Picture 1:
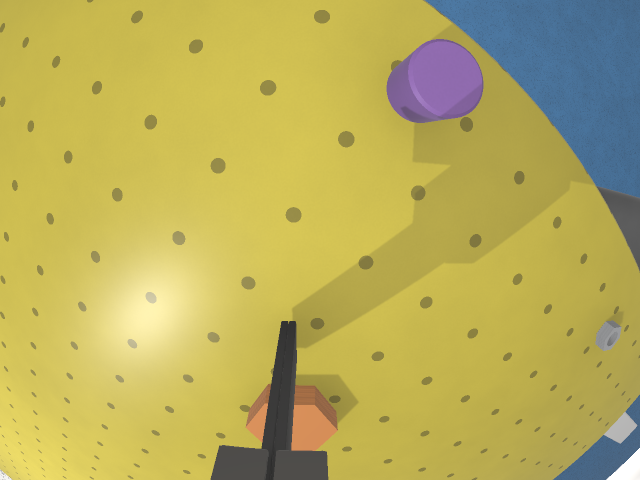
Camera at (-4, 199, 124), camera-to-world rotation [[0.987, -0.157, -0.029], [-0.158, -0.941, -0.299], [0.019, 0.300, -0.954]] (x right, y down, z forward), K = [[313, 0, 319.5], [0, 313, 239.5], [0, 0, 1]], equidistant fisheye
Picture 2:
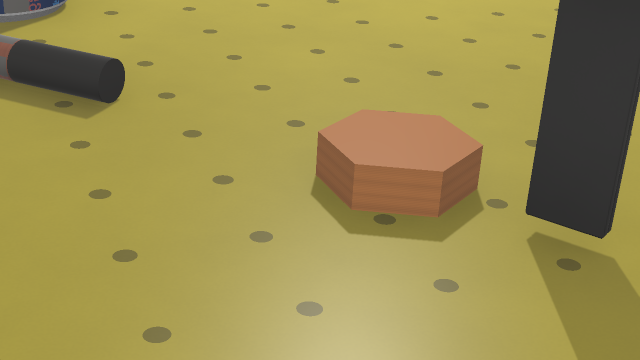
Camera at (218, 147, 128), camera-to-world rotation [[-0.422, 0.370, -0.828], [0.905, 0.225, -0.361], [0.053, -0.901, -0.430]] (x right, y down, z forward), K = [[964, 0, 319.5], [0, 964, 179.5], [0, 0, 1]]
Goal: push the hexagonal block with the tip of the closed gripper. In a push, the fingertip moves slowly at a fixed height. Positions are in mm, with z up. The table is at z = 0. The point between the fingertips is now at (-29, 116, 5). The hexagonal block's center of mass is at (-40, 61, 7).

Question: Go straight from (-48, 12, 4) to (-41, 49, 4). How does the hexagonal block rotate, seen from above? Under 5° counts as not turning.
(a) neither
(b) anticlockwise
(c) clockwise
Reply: a
